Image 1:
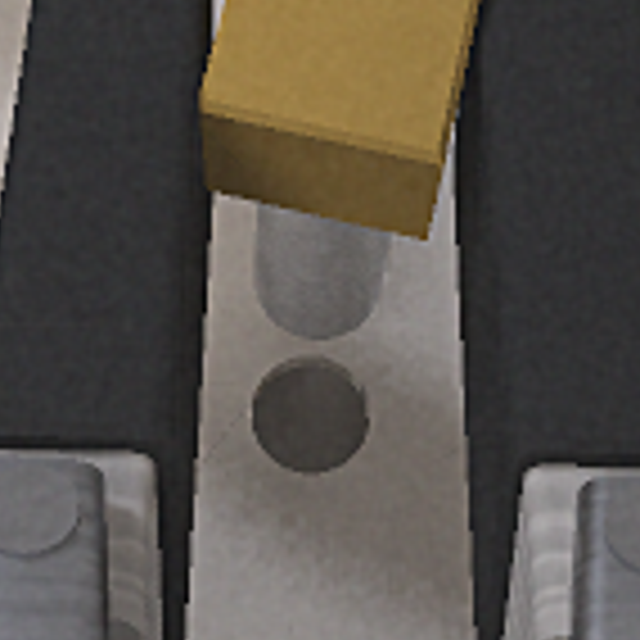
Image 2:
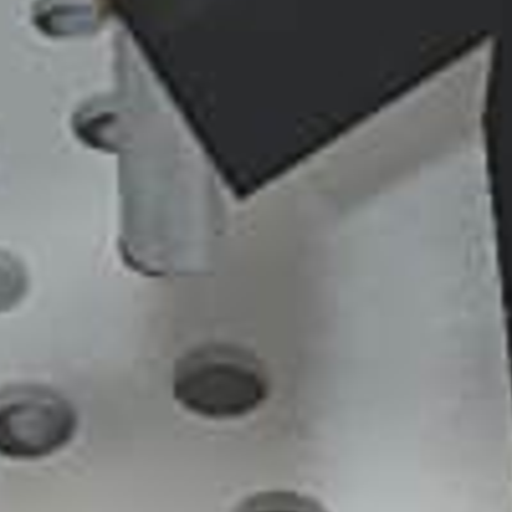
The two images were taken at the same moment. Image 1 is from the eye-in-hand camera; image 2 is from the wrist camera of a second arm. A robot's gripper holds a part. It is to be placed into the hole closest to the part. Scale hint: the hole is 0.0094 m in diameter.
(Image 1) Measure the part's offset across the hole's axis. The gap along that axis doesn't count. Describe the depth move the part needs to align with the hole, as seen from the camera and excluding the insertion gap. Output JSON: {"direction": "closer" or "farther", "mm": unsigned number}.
{"direction": "closer", "mm": 4.5}
